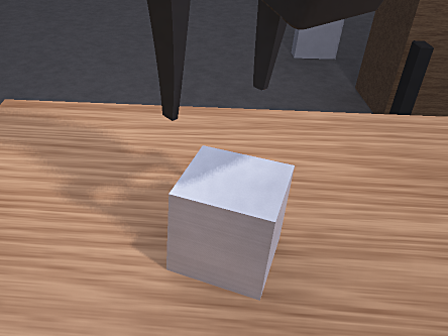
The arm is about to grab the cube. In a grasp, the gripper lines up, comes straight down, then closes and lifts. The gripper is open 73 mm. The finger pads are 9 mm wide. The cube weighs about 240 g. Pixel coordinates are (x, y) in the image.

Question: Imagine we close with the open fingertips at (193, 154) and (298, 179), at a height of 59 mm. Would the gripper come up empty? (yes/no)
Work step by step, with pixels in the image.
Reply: Way in: clear.
The fingers overlap it by 5 mm from their tips.
Width at the pads: 63 mm
Once gripped, the pads press on it head-on.
Weight: about 240 g
Center of mass: (229, 218), 25 mm horizontally from the middle of where it's gripped
The pads can hold that.
Answer: no
